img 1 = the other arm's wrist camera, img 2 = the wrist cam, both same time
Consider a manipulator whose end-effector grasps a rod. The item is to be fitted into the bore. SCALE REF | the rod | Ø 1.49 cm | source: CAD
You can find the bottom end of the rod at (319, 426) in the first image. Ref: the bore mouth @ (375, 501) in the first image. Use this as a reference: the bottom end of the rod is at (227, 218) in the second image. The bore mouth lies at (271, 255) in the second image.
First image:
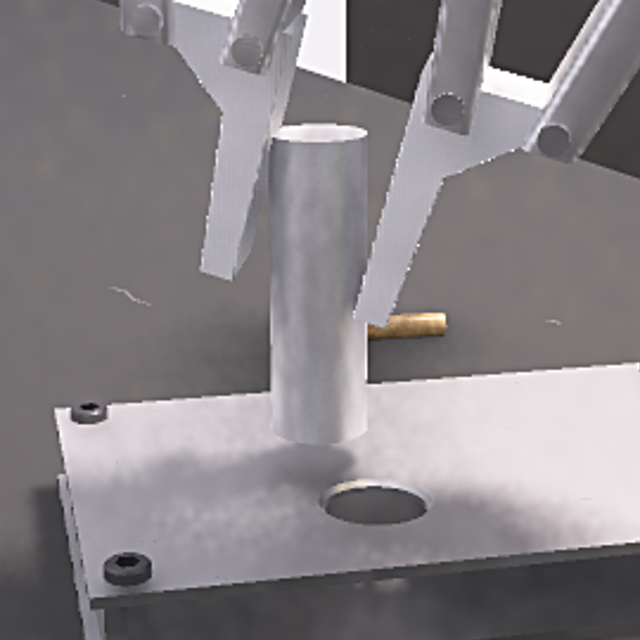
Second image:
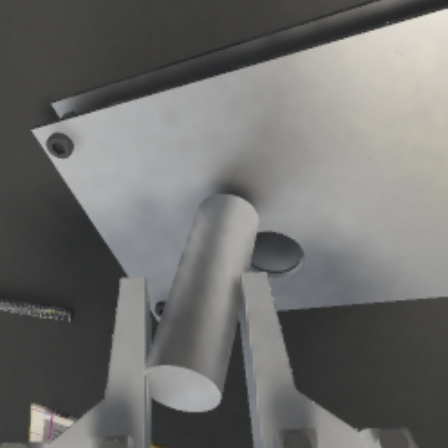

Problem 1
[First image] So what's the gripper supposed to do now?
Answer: Shift the rod 8.5 mm right and 16.8 mm towards the camera. Then slide it straight in.
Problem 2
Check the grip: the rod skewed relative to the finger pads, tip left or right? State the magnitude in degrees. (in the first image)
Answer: Right, 15 degrees
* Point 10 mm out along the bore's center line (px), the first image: (375, 437)
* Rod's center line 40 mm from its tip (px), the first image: (318, 176)
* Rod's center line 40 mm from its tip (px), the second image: (188, 359)
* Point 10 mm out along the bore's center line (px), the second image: (265, 284)
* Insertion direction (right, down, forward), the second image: [0.24, -0.70, 0.67]
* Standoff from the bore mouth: 5.3 mm
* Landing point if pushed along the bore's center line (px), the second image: (231, 204)
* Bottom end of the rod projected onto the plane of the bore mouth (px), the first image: (319, 458)
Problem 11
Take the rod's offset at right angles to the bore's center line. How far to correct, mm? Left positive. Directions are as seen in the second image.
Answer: -12.4 mm
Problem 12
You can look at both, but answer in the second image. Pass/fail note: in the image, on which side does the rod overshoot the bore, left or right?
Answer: Left
